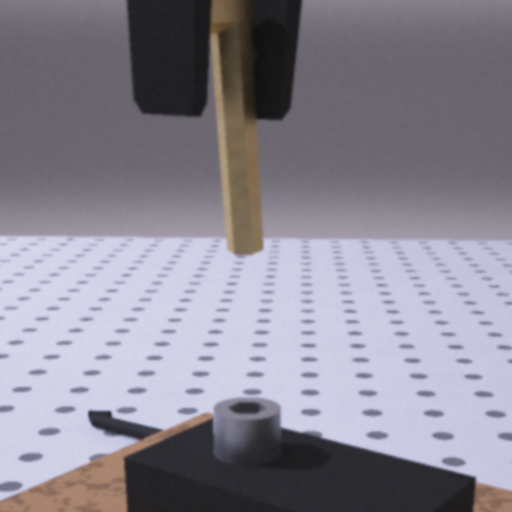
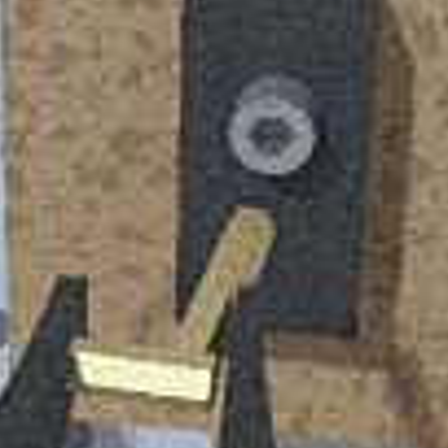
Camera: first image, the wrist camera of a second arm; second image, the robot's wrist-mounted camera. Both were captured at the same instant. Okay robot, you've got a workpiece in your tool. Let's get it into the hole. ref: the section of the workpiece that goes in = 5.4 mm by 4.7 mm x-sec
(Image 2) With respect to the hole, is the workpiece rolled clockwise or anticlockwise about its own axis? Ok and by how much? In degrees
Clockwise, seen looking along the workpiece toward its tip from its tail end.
0°

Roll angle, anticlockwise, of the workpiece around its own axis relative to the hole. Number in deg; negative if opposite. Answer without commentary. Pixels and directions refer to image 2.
0

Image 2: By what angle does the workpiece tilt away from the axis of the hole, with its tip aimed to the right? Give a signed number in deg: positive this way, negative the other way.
6
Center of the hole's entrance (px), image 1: (247, 407)
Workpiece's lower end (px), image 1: (245, 251)
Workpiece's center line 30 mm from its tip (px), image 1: (230, 25)
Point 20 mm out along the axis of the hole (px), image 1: (245, 279)
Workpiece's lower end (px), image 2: (252, 225)
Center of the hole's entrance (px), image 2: (271, 136)
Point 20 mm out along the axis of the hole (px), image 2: (256, 209)
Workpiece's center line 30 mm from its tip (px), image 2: (190, 370)
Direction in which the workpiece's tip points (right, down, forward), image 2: [0.22, -0.37, 0.90]
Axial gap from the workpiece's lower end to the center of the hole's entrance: 24.1 mm
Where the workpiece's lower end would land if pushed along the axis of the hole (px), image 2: (271, 136)
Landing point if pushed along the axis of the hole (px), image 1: (247, 407)
